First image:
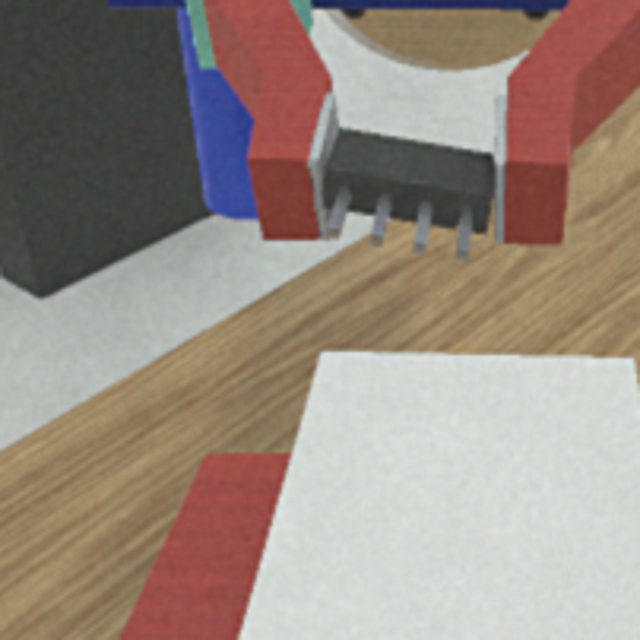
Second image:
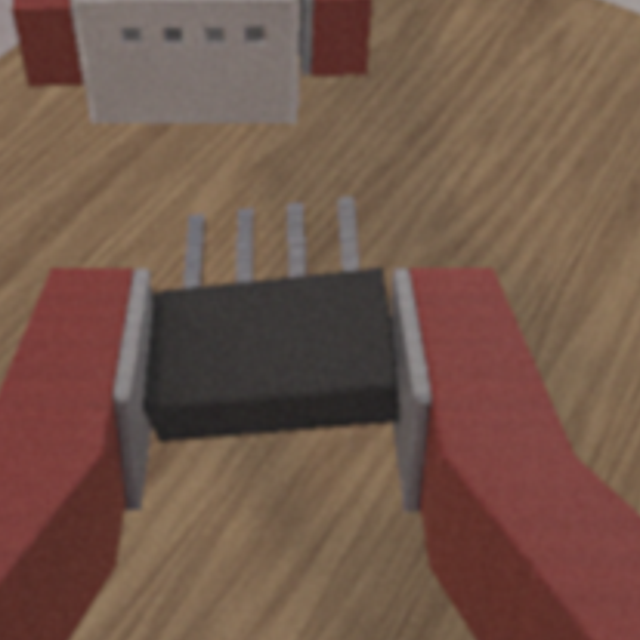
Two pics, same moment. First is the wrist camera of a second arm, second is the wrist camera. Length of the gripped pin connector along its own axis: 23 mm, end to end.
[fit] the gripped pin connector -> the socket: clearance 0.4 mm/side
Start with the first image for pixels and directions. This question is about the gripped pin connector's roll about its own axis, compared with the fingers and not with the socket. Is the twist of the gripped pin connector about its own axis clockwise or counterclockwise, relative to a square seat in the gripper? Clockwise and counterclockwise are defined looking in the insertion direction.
counterclockwise

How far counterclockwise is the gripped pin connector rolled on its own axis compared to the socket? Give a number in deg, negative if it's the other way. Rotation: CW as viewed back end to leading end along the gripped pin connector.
+10
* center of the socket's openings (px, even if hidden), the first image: (468, 405)
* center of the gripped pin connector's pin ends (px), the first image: (397, 244)
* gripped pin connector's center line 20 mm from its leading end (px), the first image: (413, 168)
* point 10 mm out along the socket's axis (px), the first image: (473, 342)
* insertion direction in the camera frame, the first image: [-0.05, 0.46, -0.88]
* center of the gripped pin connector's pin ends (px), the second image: (271, 211)
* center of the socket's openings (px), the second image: (193, 35)
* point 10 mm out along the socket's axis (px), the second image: (188, 91)
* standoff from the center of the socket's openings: 28.4 mm
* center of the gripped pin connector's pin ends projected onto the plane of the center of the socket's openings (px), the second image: (270, 31)
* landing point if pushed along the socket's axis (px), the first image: (365, 398)

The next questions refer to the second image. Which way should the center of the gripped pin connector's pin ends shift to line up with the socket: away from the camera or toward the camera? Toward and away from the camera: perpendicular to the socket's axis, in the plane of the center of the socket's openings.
away

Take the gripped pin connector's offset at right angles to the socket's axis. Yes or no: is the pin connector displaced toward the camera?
Yes
